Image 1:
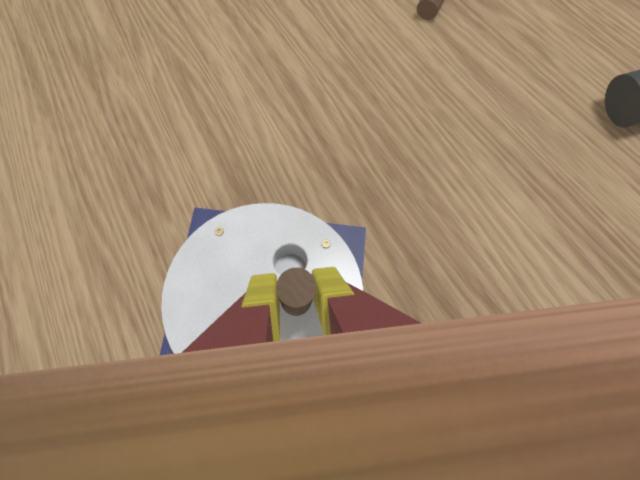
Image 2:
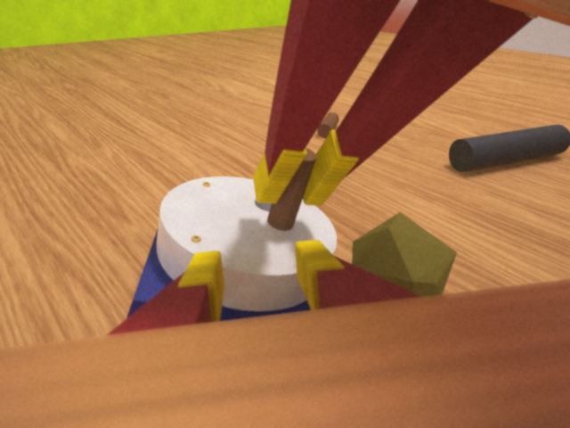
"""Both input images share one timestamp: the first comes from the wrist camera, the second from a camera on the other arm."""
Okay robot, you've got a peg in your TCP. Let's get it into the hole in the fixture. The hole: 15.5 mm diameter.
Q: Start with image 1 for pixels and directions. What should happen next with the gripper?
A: Tilt the peg's back end 4.9° up in the image, pivoting on its tip. Shift the peg 3.0 mm left and 18.4 mm up in the image. Then slide it straight in.
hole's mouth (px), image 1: (290, 260)
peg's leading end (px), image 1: (296, 299)
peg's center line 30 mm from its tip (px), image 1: (296, 290)
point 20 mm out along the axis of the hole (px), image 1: (289, 245)
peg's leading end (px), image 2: (280, 222)
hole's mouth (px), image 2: (268, 204)
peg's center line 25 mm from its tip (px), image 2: (293, 180)
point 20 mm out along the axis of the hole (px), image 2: (277, 170)
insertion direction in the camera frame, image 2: [-0.23, 0.85, 0.48]
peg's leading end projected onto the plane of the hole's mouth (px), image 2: (280, 223)
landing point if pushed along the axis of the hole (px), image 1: (296, 300)
